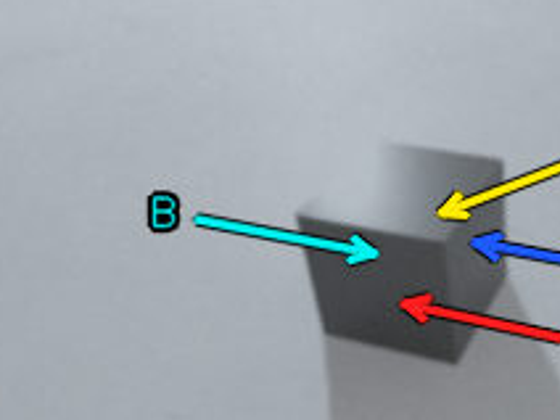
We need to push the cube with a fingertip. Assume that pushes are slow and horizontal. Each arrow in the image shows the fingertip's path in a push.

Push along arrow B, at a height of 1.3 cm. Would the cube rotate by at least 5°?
No
